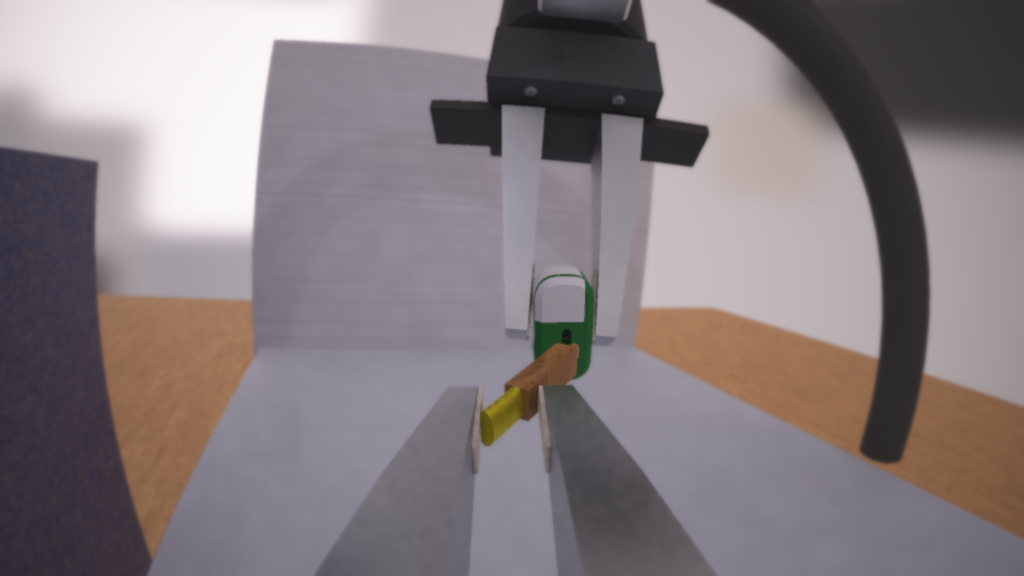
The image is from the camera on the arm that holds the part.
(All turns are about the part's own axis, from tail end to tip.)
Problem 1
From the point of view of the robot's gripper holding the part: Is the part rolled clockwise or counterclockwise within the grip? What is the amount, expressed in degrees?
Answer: Counterclockwise, 0.4 deg
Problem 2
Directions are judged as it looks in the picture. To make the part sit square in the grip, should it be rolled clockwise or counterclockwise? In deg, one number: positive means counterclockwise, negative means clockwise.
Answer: -0.4
